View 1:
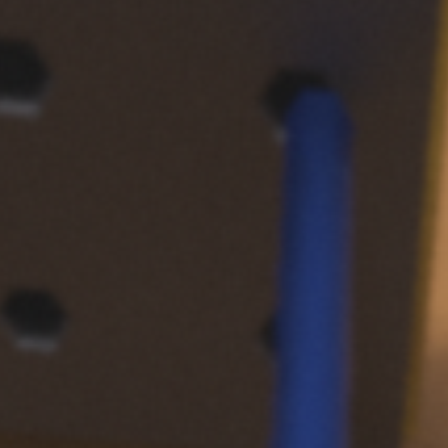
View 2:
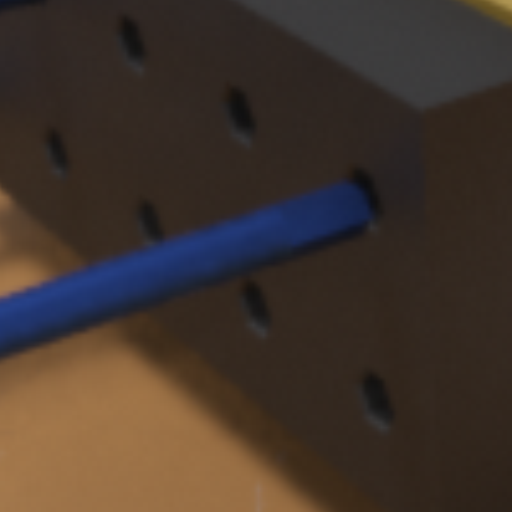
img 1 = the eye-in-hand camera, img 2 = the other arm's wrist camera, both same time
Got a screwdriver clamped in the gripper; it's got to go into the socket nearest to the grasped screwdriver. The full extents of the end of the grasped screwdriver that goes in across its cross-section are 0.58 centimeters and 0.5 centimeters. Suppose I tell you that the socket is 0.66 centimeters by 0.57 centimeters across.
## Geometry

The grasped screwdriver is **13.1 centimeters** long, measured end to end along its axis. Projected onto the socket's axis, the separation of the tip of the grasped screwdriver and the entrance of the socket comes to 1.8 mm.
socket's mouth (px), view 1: (299, 105)

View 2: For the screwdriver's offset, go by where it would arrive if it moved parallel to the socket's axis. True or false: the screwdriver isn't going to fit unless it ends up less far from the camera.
False
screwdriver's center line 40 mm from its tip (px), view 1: (310, 411)
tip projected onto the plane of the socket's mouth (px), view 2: (372, 202)

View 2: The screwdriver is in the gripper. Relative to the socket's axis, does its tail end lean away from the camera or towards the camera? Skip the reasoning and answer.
towards

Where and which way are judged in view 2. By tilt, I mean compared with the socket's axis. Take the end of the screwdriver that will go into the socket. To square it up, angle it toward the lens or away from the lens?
Toward the lens
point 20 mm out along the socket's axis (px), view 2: (194, 256)
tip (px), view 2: (357, 207)
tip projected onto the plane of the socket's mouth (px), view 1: (320, 106)
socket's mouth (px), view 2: (362, 197)
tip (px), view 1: (319, 118)
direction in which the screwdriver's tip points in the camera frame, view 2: [0.83, -0.26, 0.49]
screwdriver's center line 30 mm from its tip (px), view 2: (103, 293)

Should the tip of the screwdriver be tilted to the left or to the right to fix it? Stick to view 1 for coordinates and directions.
The tip should be tilted to the right.

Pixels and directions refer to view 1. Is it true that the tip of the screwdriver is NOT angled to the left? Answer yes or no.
no

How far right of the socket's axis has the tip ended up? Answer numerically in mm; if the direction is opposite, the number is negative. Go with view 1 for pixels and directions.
1.9

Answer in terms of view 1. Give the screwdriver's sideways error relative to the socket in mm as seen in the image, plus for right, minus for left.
+1.9 mm
